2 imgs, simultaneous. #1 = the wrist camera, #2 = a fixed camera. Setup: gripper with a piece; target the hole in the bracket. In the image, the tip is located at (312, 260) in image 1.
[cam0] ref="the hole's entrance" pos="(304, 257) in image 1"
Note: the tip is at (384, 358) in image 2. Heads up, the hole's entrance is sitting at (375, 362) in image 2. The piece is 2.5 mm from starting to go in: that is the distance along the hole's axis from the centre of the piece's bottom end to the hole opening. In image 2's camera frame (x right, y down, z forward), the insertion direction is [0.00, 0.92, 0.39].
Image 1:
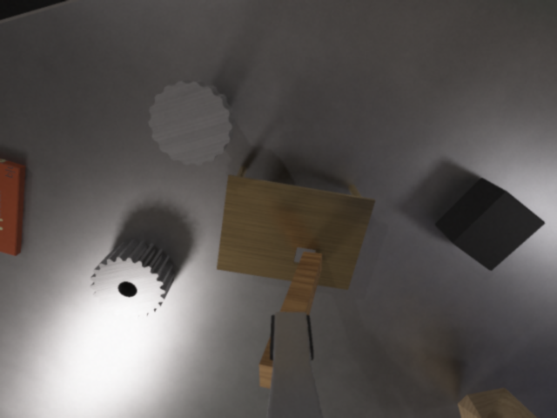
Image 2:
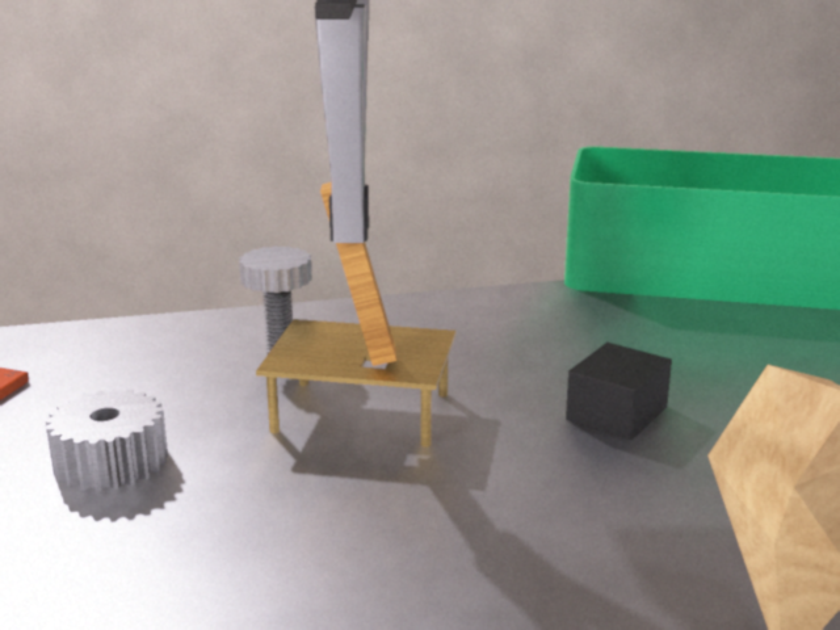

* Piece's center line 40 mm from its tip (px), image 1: (299, 301)
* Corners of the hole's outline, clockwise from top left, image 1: (297, 247), (315, 250), (311, 266), (293, 263)
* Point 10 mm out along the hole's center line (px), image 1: (305, 266)
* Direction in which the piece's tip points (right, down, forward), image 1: [0.27, -0.36, 0.90]
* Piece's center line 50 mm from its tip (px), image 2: (356, 260)
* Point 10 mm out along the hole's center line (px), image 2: (374, 342)
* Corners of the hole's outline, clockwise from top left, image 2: (365, 356), (389, 358), (384, 368), (360, 366)
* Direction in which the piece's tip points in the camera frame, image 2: [0.25, 0.90, 0.37]
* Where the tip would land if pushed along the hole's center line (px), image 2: (384, 363)
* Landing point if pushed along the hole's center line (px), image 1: (312, 258)
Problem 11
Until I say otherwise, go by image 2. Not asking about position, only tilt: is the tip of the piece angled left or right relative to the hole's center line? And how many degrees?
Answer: Right, 14°
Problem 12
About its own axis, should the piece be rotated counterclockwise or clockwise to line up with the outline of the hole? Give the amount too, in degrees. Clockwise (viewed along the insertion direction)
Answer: Clockwise, 11°
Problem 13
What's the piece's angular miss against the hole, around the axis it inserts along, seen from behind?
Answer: 11 degrees counterclockwise
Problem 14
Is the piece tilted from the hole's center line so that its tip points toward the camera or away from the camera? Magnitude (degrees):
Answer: Toward, 1°
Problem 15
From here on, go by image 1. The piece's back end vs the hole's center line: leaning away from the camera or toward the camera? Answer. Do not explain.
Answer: Toward
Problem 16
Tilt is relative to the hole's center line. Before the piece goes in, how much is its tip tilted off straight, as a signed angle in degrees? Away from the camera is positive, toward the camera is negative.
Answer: +3°
